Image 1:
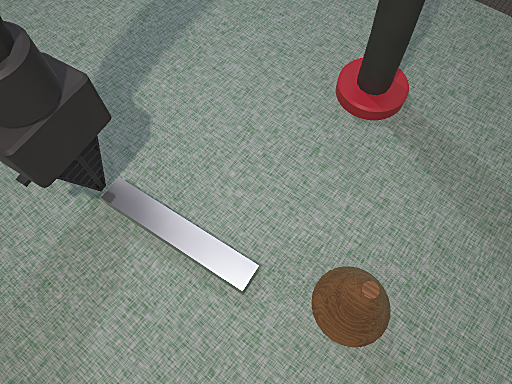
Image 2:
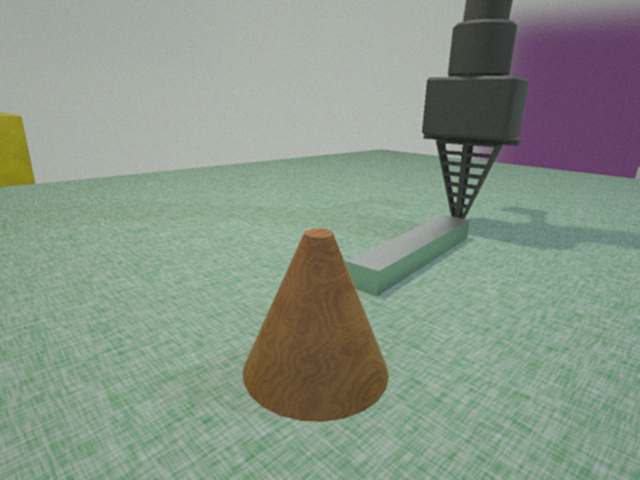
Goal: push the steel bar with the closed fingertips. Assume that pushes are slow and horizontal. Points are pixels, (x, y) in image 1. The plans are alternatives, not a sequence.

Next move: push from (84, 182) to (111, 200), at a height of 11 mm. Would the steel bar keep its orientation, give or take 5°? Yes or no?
Yes

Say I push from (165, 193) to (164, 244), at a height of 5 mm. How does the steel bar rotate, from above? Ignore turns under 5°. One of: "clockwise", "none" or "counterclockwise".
counterclockwise

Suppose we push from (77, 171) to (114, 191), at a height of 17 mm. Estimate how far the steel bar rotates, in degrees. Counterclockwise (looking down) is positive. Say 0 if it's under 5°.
0

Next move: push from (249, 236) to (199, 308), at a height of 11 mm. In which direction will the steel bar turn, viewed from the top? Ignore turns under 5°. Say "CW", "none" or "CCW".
CW

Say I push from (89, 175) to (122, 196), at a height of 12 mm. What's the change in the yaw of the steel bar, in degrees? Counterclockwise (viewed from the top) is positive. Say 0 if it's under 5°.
0

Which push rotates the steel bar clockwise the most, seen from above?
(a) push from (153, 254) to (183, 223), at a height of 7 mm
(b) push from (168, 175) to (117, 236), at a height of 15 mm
(a)

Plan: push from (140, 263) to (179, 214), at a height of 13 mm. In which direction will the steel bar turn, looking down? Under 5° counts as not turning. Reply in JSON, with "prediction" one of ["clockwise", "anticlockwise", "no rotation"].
{"prediction": "clockwise"}
